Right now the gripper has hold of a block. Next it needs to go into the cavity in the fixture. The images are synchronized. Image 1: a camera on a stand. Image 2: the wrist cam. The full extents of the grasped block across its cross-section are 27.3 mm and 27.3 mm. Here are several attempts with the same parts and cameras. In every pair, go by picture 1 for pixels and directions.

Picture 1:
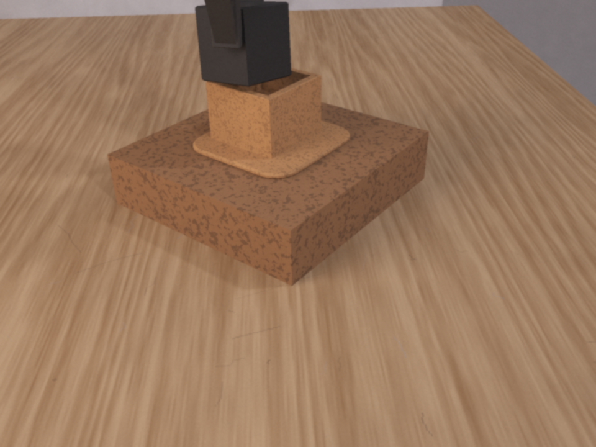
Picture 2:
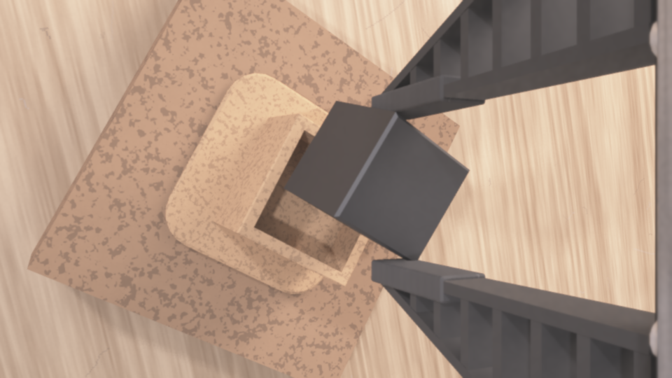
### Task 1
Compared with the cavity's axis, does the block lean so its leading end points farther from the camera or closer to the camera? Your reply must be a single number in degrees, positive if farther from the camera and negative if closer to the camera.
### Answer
-9
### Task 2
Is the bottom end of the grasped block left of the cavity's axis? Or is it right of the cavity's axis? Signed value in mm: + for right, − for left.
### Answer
-7
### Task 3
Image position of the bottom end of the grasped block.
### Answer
(247, 78)

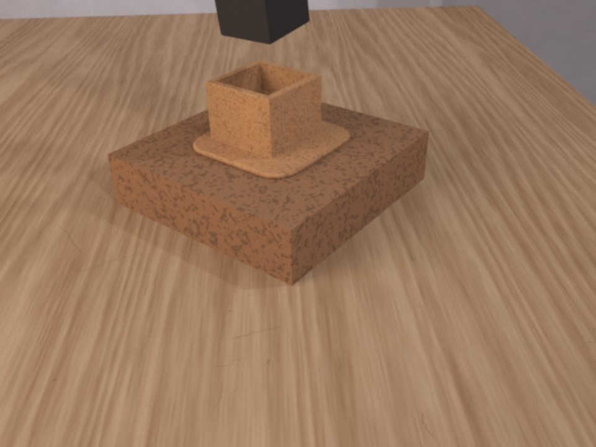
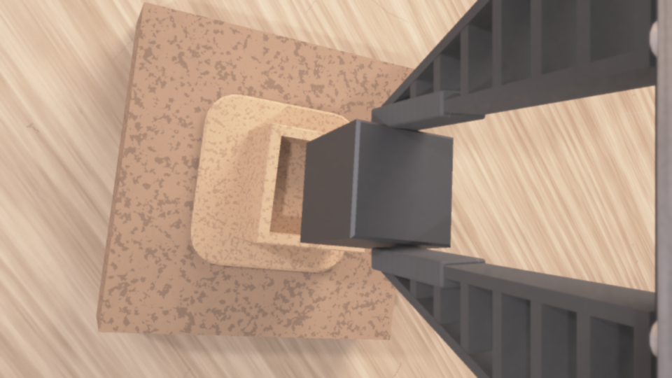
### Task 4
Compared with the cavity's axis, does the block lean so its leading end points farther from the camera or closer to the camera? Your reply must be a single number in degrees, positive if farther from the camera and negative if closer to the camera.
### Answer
+4
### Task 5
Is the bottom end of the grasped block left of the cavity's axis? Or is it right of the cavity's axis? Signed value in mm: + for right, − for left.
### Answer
+2
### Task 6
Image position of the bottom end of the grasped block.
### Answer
(265, 29)

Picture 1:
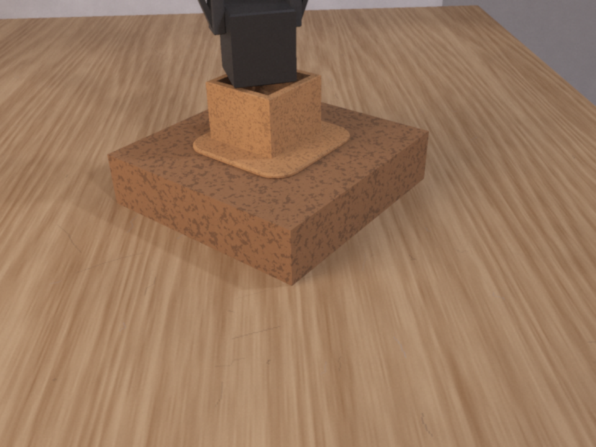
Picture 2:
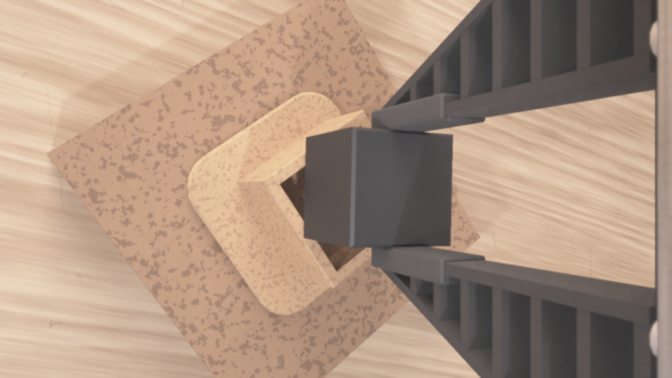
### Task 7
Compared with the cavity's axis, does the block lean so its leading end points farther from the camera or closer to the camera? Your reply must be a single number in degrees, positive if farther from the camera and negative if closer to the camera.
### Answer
0
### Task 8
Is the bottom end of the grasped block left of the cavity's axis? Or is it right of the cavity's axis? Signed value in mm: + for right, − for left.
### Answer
-2
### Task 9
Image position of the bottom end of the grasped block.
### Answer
(258, 75)

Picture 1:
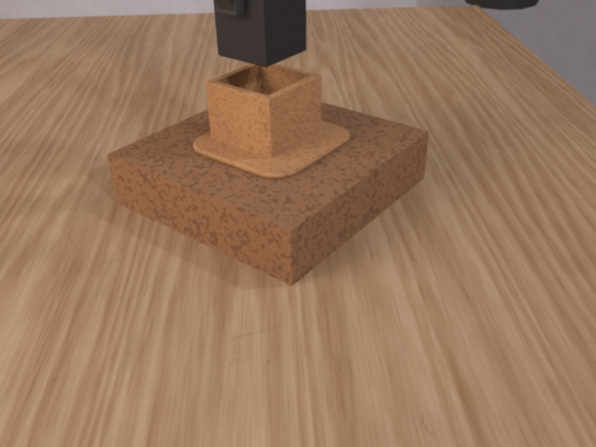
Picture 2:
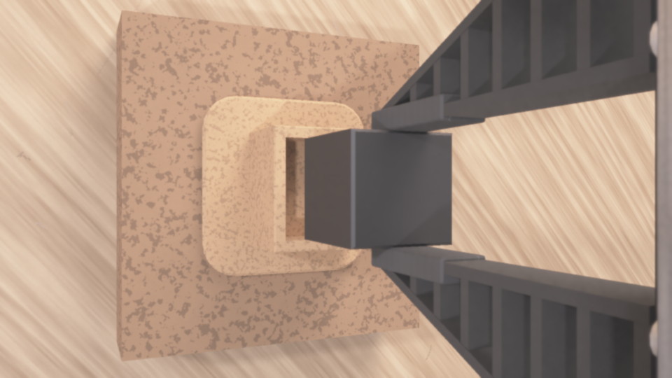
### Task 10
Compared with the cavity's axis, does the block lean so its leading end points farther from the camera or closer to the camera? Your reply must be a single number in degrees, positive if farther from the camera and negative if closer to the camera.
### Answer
0
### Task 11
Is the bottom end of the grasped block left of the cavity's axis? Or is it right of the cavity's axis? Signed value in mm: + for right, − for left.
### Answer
0
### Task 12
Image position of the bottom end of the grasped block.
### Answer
(262, 53)

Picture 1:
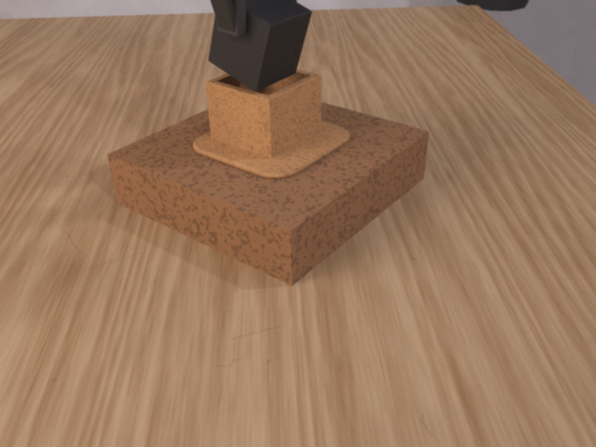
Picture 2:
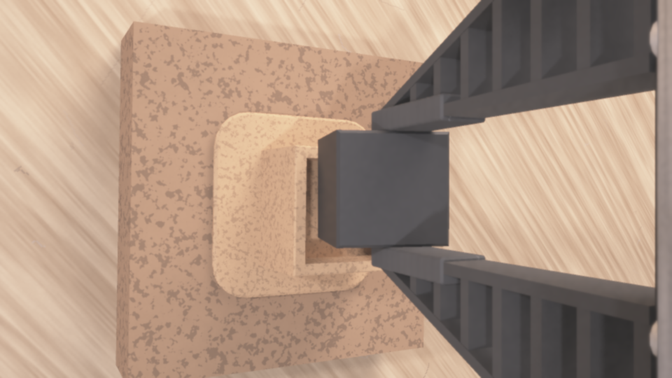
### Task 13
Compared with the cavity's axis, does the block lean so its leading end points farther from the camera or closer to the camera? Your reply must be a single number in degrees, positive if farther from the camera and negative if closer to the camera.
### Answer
+12
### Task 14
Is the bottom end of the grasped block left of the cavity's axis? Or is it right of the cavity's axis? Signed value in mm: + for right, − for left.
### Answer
-5
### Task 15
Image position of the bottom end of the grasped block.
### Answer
(252, 68)
